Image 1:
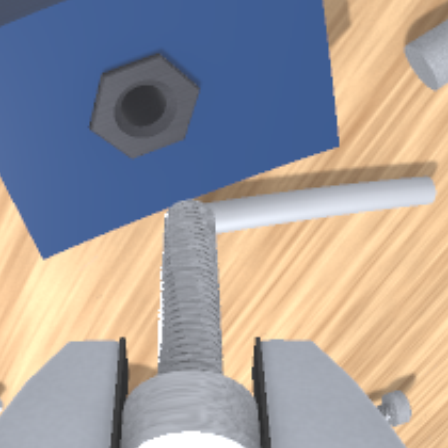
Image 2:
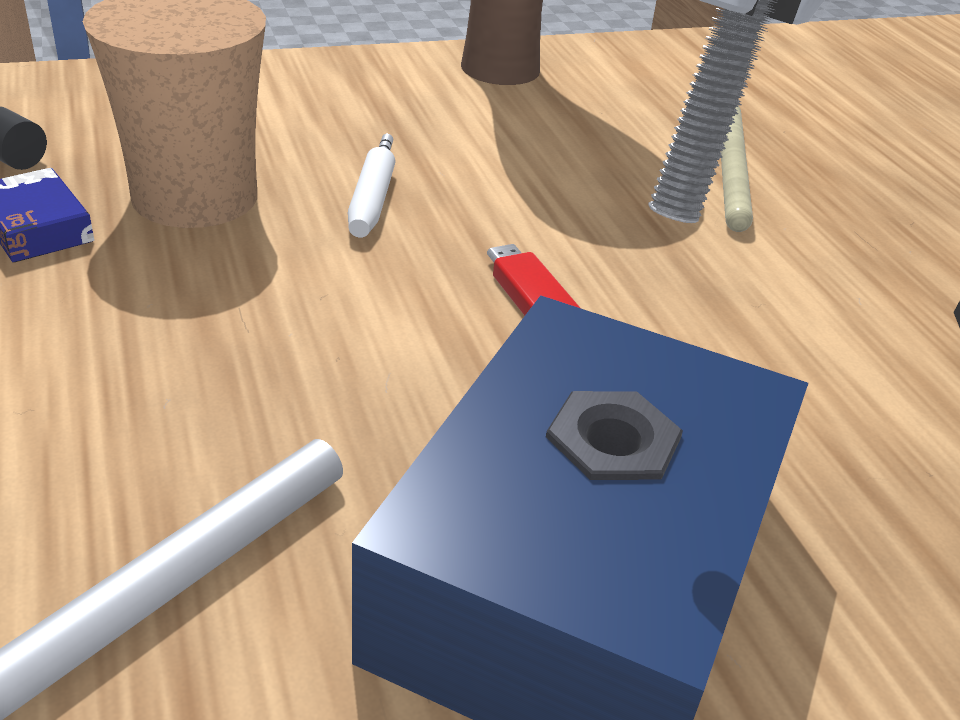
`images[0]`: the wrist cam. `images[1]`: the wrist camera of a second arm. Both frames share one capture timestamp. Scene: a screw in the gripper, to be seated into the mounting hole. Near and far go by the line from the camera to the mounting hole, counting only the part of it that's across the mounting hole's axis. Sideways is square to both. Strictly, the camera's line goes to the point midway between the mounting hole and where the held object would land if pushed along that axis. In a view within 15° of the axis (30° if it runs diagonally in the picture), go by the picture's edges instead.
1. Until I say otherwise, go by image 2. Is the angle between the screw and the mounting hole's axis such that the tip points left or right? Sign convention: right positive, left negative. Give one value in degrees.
-7

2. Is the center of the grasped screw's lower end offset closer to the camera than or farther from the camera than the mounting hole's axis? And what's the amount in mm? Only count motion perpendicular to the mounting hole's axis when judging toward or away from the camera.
3.5 mm farther

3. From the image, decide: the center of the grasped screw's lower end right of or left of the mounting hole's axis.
right

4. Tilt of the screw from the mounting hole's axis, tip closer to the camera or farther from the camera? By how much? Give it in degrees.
16° closer

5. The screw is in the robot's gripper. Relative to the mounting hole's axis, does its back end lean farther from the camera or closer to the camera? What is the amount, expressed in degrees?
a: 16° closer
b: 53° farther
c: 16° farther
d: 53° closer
c
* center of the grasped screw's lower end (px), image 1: (189, 219)
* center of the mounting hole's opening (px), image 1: (146, 109)
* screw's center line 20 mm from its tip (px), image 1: (190, 308)
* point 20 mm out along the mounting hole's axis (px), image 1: (175, 154)
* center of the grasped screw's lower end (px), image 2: (673, 213)
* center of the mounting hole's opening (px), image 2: (615, 429)
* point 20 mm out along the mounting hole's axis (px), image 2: (636, 335)
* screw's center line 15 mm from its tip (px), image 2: (708, 114)
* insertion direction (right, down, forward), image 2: [-0.08, 0.78, 0.63]
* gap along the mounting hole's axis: 40.3 mm
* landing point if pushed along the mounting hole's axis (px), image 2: (627, 417)
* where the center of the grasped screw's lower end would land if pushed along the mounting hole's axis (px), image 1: (127, 112)
